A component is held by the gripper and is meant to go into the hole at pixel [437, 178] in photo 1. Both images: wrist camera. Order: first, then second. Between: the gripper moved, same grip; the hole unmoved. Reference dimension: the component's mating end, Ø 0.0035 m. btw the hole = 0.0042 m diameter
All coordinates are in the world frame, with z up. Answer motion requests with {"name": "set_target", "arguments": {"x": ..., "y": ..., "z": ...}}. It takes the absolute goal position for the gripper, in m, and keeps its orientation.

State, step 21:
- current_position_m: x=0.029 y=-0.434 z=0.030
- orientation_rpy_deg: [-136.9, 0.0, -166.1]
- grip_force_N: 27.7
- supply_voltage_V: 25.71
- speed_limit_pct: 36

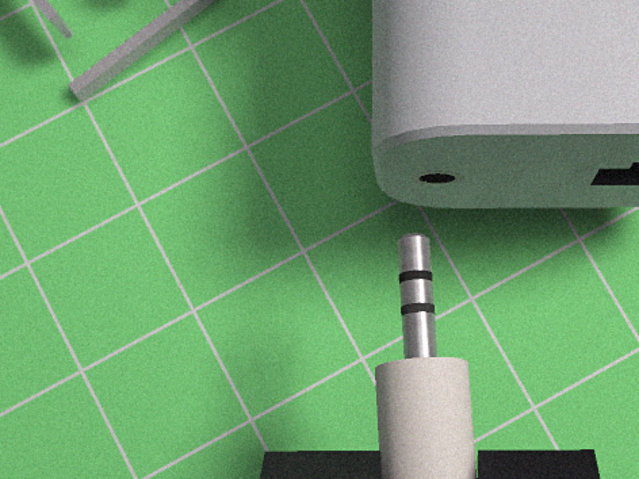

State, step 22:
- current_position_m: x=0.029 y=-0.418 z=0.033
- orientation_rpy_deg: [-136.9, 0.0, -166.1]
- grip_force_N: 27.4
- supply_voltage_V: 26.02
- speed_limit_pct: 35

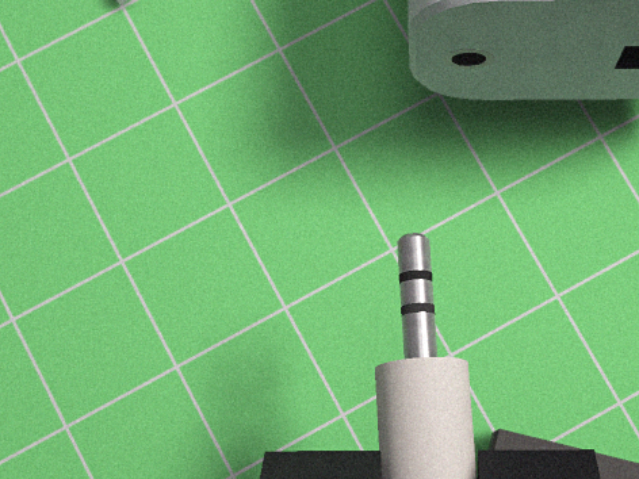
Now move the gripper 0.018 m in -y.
{"name": "set_target", "arguments": {"x": 0.029, "y": -0.436, "z": 0.033}}

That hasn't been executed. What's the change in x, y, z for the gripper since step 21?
x=0.000 y=0.016 z=0.003
